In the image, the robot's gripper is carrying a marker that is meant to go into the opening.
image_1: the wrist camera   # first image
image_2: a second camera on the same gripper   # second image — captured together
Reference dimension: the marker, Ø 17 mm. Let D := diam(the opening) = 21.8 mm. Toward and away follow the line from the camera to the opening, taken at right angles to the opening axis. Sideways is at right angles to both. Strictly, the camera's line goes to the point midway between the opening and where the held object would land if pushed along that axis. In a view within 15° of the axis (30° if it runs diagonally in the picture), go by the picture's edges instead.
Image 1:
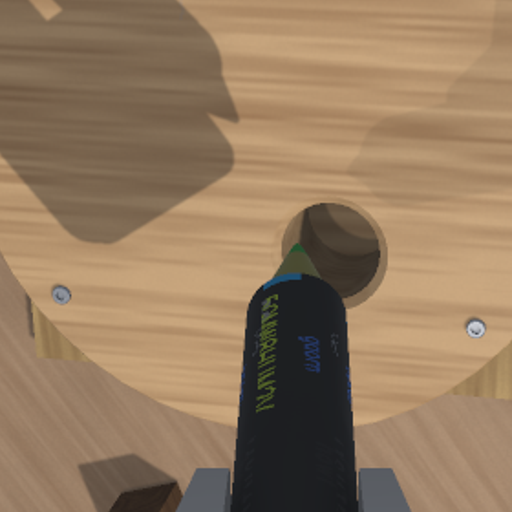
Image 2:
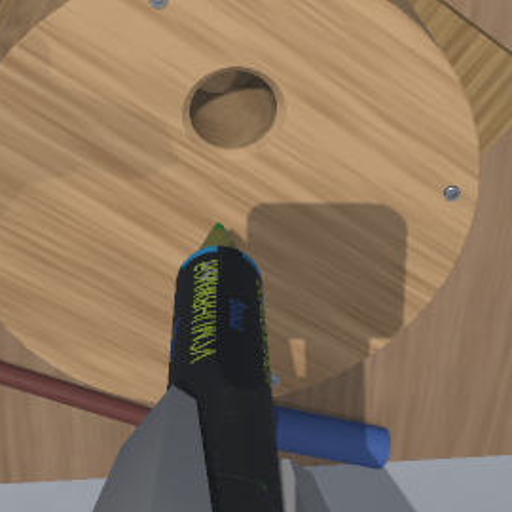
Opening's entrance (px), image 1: (328, 254)
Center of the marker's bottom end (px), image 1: (297, 247)
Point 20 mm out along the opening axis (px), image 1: (311, 285)
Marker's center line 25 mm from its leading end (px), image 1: (296, 306)
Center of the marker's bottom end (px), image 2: (218, 226)
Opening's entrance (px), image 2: (234, 114)
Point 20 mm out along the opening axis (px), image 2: (243, 154)
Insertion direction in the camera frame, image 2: [-0.10, -0.52, 0.85]
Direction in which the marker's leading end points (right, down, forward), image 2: [0.00, -0.35, 0.94]
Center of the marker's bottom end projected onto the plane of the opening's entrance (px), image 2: (205, 151)
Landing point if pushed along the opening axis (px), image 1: (328, 198)
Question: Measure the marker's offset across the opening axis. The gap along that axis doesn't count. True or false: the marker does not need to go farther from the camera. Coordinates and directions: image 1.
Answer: False
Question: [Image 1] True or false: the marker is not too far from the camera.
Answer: True
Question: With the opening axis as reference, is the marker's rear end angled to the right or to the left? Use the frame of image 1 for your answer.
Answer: Right
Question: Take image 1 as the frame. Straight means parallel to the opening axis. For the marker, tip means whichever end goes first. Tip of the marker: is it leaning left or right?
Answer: Left.
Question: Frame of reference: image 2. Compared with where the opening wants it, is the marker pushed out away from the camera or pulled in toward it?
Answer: Pushed out
